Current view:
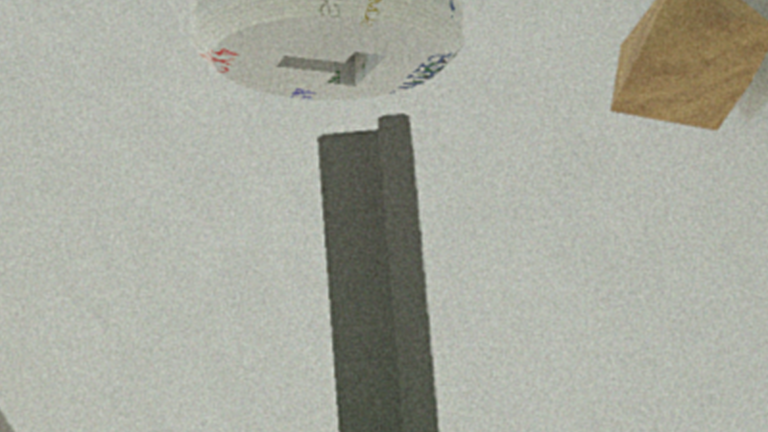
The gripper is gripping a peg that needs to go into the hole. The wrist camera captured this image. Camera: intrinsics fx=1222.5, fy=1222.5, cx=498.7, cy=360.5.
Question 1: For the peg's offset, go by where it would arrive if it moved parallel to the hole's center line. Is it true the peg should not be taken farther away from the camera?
No
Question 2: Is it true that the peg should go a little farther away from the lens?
Yes
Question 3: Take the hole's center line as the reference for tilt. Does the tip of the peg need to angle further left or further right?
Further right
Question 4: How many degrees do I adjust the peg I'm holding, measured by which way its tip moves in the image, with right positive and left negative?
2.3°
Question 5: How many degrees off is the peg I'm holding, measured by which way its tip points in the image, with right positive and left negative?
-2.3°
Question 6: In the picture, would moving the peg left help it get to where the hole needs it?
Yes
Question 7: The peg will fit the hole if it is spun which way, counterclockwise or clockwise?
clockwise
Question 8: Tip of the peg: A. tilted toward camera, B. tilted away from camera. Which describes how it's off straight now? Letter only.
B
